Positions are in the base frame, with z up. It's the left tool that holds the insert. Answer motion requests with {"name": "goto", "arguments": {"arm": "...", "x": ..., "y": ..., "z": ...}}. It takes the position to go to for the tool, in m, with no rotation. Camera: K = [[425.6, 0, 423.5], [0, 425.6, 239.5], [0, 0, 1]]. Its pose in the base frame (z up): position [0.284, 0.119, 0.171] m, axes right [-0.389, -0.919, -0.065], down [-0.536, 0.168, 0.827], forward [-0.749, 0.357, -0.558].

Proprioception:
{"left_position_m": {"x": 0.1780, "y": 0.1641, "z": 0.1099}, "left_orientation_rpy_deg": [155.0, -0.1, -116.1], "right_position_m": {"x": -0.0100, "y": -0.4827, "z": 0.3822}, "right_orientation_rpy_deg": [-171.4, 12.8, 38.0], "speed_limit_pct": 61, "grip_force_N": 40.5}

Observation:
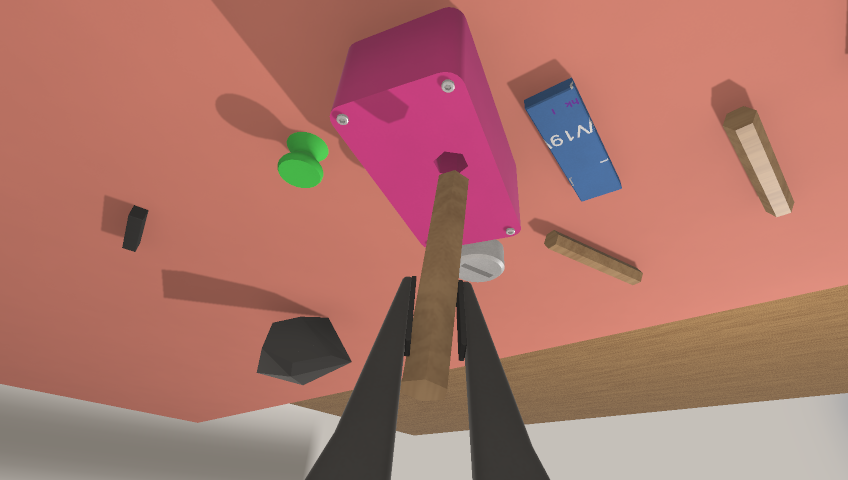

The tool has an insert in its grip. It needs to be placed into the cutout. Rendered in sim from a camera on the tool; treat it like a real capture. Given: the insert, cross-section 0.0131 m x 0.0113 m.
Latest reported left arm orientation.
[155.0, -0.1, -116.1]
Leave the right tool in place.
{"name": "goto", "arguments": {"arm": "right", "x": -0.0100, "y": -0.4827, "z": 0.3822}}
